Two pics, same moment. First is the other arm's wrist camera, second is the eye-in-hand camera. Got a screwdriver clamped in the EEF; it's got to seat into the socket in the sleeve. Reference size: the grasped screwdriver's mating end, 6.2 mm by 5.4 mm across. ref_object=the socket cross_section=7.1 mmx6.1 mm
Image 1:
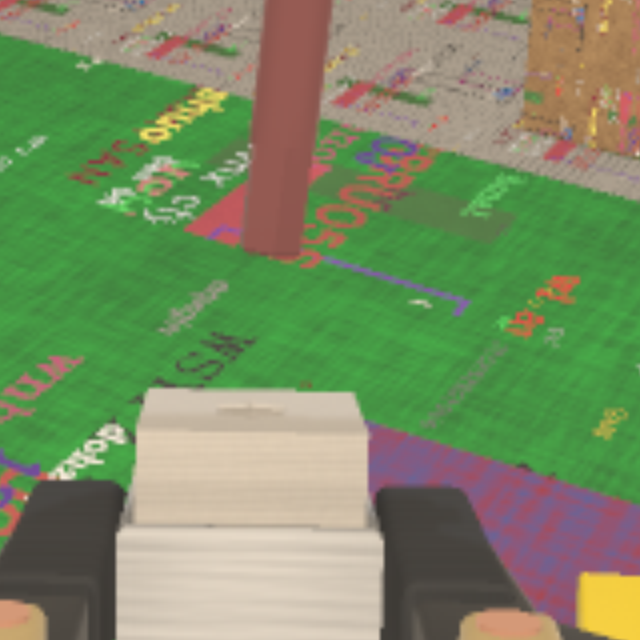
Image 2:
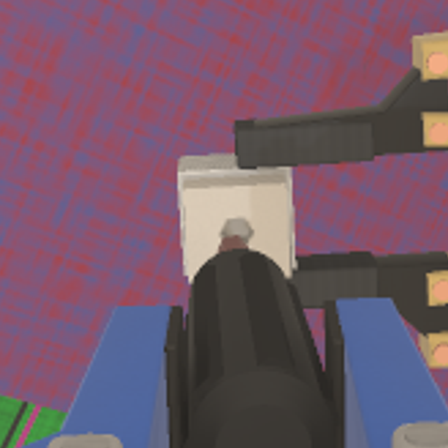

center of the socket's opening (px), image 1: (251, 409)
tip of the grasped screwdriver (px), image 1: (269, 253)
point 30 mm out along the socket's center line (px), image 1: (258, 85)
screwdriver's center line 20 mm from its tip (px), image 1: (295, 34)
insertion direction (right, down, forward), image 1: [-0.02, 0.98, 0.18]
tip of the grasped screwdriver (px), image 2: (232, 248)
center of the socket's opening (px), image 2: (237, 233)
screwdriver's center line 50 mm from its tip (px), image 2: (242, 315)
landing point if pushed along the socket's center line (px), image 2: (232, 227)
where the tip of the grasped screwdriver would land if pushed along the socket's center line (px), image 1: (265, 408)

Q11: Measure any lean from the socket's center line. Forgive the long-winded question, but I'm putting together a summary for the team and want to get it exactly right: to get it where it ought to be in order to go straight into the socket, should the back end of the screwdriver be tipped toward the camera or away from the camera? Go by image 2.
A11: Away

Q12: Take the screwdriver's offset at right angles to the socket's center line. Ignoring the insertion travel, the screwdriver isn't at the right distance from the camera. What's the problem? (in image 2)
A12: It's too close to the camera.

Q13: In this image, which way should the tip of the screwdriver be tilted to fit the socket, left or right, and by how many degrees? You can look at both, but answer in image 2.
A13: Right, 2 degrees

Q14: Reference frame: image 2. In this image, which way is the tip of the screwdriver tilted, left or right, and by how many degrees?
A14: Left, 2 degrees

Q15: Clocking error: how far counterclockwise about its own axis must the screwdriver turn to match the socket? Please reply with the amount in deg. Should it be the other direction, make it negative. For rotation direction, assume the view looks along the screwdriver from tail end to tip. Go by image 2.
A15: -6

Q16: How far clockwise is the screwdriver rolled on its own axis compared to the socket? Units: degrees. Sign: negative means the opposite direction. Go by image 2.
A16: -6

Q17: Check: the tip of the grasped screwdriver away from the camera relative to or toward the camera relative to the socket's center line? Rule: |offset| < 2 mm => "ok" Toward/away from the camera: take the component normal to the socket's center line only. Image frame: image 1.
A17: ok
